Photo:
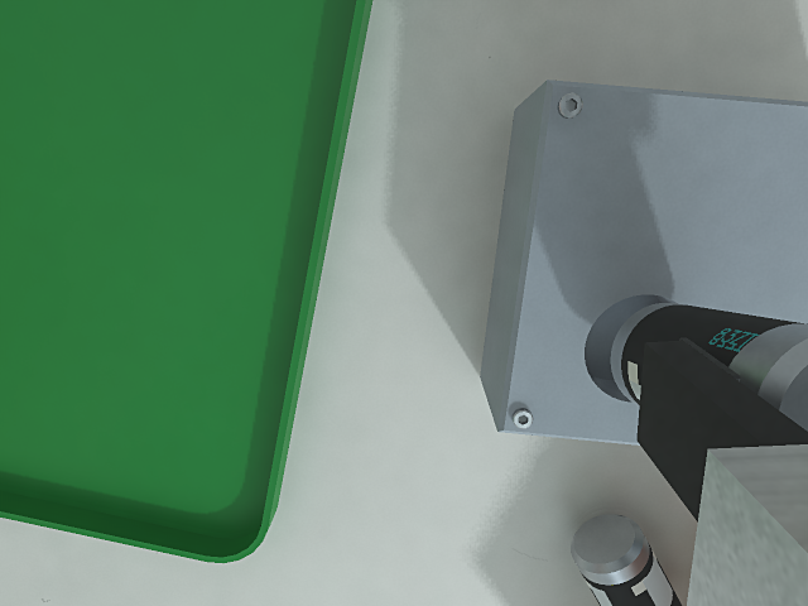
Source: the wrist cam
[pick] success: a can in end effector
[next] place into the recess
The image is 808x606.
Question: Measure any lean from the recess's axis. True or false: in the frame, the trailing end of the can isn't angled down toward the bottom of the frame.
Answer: True
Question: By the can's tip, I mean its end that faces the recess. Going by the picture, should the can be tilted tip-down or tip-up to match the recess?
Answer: tip-up
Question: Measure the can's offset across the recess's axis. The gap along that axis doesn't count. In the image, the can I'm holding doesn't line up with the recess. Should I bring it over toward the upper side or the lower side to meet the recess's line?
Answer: lower
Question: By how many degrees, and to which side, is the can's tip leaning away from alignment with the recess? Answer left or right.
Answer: 6 degrees, left
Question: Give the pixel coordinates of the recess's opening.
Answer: (641, 349)
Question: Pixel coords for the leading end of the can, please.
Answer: (658, 355)
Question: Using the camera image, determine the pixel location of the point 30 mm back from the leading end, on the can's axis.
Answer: (761, 390)
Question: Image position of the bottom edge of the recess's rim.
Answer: (635, 402)
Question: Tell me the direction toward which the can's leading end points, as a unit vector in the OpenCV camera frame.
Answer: [-0.07, -0.10, 0.99]
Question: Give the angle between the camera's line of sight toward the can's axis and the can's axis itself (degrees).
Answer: 34°
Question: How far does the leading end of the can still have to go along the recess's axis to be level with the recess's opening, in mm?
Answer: 8.3 mm
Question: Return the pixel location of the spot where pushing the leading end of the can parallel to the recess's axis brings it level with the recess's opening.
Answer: (642, 344)
